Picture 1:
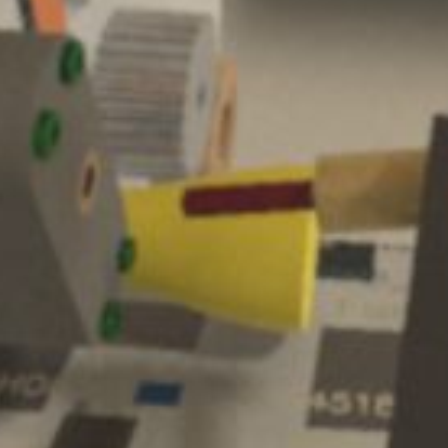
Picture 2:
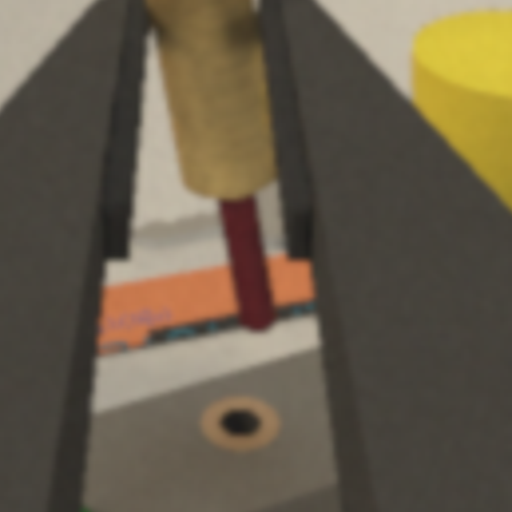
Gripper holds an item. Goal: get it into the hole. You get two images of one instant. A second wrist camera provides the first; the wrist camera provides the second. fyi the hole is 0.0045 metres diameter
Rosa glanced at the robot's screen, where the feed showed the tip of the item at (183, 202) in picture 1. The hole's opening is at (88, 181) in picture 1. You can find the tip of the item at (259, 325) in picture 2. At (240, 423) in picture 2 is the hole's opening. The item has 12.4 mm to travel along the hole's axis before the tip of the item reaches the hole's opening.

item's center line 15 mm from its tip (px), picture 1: (297, 195)
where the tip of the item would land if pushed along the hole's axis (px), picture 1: (88, 196)
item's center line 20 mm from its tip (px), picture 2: (228, 153)
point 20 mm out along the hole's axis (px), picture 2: (239, 259)
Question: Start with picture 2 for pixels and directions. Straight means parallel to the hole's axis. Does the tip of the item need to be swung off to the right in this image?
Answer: No.
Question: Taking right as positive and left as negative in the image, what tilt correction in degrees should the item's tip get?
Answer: -8.7°
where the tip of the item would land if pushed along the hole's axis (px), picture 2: (259, 425)
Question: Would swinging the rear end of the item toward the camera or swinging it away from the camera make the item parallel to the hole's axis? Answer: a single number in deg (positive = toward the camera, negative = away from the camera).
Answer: -0.7
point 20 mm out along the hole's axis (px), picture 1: (242, 191)
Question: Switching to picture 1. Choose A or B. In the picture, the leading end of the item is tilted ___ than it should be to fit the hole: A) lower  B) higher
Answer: A
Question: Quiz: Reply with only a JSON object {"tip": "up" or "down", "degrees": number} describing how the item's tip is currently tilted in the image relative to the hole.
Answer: {"tip": "down", "degrees": 6.8}
